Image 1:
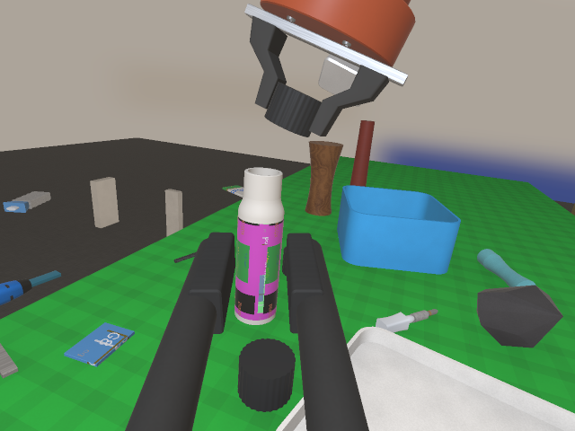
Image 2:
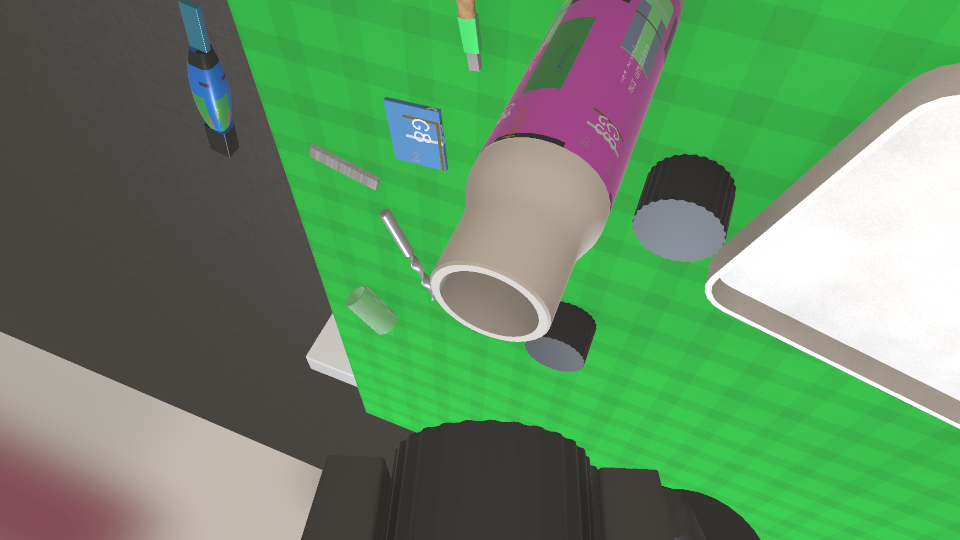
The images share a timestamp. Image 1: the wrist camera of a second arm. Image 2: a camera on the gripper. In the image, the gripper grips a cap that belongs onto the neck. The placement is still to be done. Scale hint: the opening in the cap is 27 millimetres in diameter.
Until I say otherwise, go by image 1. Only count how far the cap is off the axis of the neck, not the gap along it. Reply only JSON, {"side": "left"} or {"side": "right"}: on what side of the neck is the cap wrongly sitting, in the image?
{"side": "right"}
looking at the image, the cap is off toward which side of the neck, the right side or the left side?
the right side
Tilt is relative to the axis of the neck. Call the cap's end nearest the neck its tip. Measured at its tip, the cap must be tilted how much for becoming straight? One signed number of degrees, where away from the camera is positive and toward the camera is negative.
-3.1°
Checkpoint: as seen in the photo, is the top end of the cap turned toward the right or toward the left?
right
